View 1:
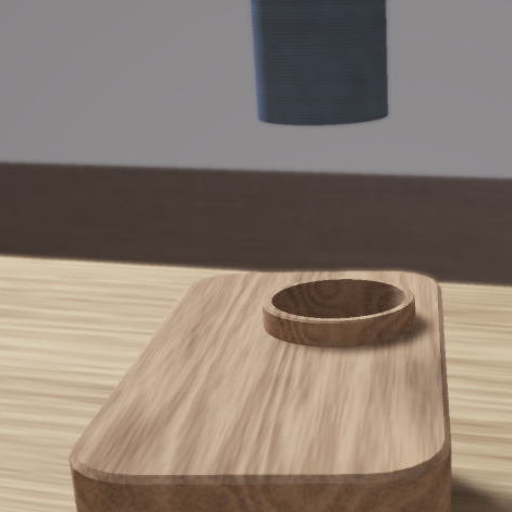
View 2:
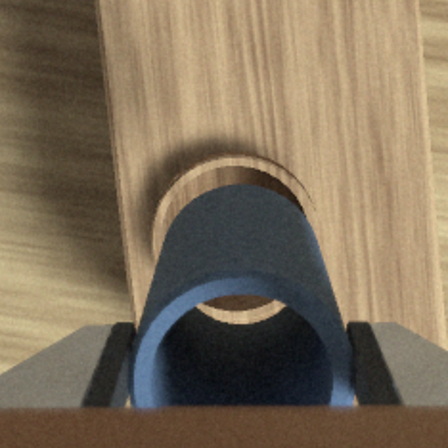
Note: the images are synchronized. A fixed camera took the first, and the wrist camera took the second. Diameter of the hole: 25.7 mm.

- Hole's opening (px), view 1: (338,297)
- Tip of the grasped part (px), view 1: (323,116)
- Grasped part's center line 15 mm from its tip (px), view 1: (319,26)
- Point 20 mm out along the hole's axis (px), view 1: (334,193)
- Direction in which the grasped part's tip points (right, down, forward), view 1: [0.02, 0.93, 0.38]
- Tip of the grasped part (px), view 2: (240,262)
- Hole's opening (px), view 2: (235,239)
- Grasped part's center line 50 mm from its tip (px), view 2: (241,371)
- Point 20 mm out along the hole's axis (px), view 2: (234,265)
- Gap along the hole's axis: 34 mm
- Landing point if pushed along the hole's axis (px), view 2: (240,217)
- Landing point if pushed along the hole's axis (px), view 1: (330,303)
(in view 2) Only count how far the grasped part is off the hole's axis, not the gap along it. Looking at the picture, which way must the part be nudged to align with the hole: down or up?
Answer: Down
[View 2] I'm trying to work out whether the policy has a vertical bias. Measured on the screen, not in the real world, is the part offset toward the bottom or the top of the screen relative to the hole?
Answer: Top
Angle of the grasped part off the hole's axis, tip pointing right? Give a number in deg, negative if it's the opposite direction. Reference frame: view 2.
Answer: 0
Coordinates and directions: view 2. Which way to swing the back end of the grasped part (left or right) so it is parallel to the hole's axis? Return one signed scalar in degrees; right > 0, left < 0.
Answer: 0
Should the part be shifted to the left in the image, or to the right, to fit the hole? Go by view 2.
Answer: It should be shifted to the left.
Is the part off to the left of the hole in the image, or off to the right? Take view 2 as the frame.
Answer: It's off to the right.
